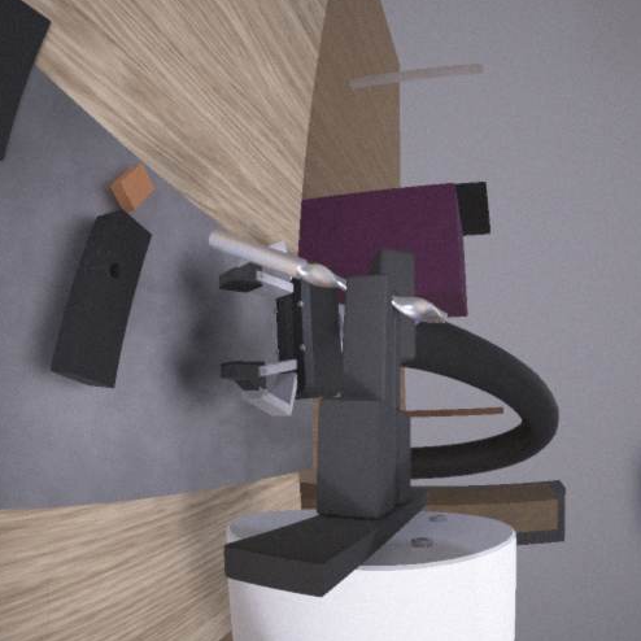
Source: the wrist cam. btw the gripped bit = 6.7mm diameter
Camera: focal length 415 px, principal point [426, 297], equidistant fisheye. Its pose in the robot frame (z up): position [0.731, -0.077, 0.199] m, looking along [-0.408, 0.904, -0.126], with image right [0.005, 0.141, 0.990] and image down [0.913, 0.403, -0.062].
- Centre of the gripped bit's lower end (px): [213, 238]
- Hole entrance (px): [115, 270]
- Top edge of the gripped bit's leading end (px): [214, 231]
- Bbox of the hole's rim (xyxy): [110, 262, 120, 278]
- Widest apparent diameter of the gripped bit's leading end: 15 px
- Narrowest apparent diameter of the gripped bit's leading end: 9 px
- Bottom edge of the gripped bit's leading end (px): [212, 245]
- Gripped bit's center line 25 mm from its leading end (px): [269, 257]
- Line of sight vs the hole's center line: 40°
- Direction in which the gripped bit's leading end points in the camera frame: [-0.94, -0.31, 0.14]
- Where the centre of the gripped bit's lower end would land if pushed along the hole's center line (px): [79, 263]
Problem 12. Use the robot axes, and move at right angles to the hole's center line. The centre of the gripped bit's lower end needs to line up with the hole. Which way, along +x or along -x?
-x
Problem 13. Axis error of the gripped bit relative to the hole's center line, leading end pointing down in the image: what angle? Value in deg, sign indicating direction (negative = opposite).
-21
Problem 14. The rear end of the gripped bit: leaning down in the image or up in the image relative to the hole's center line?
Down
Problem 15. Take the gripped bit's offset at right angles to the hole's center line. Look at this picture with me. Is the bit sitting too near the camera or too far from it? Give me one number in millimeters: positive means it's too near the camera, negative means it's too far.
+23.6 mm
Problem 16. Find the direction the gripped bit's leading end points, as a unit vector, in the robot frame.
[-0.35, -0.13, -0.93]
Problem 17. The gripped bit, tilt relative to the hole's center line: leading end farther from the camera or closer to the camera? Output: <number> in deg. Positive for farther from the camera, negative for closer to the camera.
5
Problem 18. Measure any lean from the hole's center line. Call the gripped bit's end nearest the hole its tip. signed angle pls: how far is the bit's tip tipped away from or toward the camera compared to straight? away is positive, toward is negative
+5°
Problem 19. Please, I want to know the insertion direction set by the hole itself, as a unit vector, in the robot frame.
[0.00, 0.00, -1.00]
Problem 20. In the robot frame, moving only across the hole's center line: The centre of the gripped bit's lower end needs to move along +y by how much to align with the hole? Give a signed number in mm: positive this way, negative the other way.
23.1
